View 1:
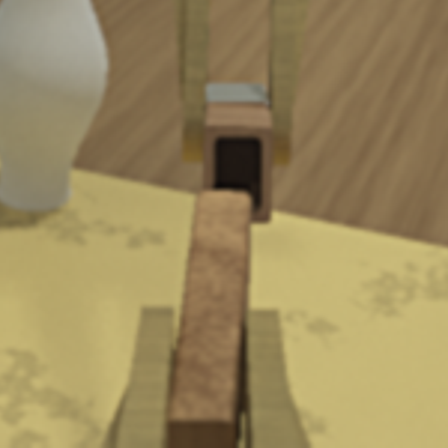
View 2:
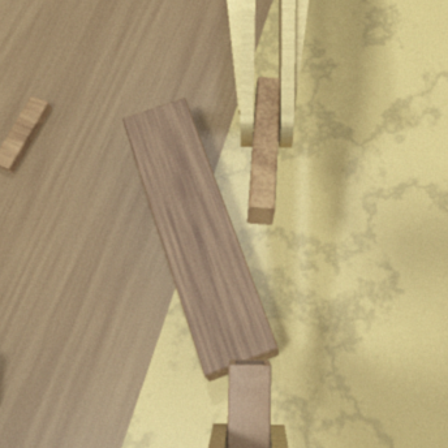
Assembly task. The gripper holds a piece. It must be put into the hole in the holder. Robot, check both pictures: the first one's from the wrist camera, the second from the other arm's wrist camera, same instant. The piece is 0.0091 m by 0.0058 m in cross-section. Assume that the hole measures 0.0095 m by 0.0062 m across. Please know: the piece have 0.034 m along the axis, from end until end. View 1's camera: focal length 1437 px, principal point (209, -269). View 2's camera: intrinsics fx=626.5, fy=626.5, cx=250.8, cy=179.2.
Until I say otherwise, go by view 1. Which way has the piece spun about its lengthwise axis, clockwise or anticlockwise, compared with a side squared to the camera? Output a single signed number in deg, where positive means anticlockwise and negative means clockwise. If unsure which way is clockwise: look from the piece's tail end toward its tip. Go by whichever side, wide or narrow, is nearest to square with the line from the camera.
5

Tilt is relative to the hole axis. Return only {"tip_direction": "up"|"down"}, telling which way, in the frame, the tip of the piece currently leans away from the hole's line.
{"tip_direction": "up"}

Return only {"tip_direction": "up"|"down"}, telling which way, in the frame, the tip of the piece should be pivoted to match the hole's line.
{"tip_direction": "down"}

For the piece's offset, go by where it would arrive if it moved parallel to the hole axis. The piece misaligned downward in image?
No

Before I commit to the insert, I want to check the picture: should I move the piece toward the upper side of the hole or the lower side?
Move it toward the lower side in the picture.

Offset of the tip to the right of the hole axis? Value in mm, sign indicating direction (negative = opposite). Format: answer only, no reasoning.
-1.8

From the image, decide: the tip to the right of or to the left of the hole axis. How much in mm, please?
left, 1.8 mm

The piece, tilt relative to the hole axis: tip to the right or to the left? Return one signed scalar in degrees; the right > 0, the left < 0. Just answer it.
3

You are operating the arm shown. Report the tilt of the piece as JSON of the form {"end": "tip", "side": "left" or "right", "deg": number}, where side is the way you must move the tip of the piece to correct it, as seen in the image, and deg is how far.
{"end": "tip", "side": "left", "deg": 3}
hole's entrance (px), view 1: (237, 174)
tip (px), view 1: (223, 231)
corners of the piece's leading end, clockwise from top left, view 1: (195, 191), (250, 192), (251, 270), (196, 269)
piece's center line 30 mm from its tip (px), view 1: (204, 431)
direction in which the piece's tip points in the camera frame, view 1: [0.06, -0.22, 0.97]
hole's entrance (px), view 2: (249, 362)
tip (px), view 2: (260, 216)
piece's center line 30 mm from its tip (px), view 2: (267, 102)
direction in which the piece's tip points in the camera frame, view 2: [-0.06, 0.88, -0.46]
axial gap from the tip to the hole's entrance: 31.0 mm
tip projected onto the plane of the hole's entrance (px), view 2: (258, 363)
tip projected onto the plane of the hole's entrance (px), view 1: (223, 162)
